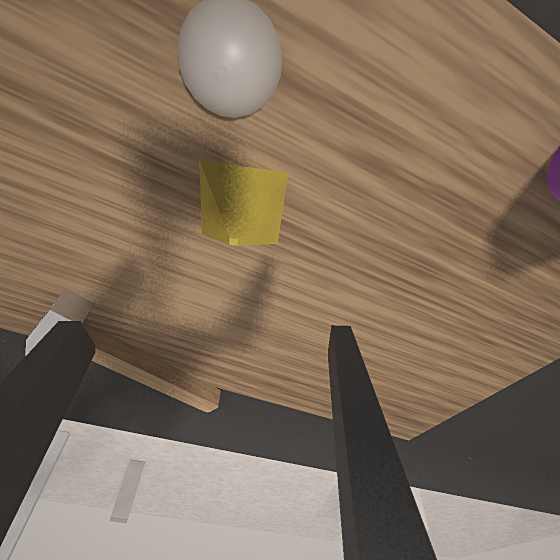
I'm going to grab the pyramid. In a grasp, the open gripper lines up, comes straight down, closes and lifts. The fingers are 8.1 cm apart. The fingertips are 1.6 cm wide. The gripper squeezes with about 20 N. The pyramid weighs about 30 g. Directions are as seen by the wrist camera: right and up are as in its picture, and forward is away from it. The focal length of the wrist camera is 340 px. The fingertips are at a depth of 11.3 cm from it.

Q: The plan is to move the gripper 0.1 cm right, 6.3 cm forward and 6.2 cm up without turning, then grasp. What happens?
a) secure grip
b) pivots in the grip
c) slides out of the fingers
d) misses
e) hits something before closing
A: c
